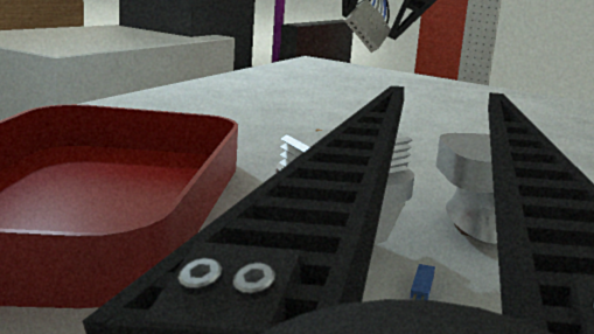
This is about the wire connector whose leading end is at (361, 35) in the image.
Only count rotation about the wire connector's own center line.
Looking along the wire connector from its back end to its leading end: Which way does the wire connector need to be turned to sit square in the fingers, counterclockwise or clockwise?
clockwise
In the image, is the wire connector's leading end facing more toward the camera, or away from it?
toward
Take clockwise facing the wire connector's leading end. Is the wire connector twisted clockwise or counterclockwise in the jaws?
clockwise
